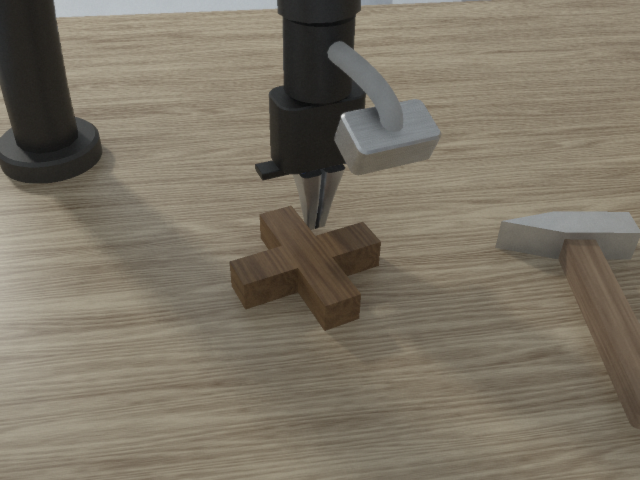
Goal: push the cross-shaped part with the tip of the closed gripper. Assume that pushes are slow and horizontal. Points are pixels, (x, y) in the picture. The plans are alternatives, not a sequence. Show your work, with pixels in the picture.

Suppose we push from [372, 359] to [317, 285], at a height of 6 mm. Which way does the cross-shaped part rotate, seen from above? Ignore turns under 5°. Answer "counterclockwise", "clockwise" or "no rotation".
Center of mass: [306, 263]
The line of the push goes through the center of mass.
That leaves almost no lever to turn it.
Answer: no rotation

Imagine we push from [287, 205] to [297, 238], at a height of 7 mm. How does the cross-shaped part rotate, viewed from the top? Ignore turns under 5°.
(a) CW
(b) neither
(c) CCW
Center of mass: [306, 263]
The line of the push goes through the center of mass.
That leaves almost no lever to turn it.
Answer: b

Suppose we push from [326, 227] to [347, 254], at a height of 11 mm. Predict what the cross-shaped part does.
Center of mass: [306, 263]
Looking along the push, its line passes 34 mm left of the center of mass.
Pushing on the left turns it clockwise.
Answer: It slides, and turns clockwise by about 20° (seen from above).

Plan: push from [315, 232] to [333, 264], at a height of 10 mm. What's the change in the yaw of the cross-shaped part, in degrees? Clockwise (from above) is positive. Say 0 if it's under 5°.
Center of mass: [306, 263]
Looking along the push, its line passes 19 mm left of the center of mass.
Pushing on the left turns it clockwise.
Answer: 20

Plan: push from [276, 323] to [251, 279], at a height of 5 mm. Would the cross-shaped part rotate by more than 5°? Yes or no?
Center of mass: [306, 263]
Looking along the push, its line passes 41 mm left of the center of mass.
Pushing on the left turns it clockwise.
Answer: Yes

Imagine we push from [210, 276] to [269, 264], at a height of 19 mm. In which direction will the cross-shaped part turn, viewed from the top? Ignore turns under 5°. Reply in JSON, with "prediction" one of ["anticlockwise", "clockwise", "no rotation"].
Center of mass: [306, 263]
The line of the push goes through the center of mass.
That leaves almost no lever to turn it.
Answer: {"prediction": "no rotation"}
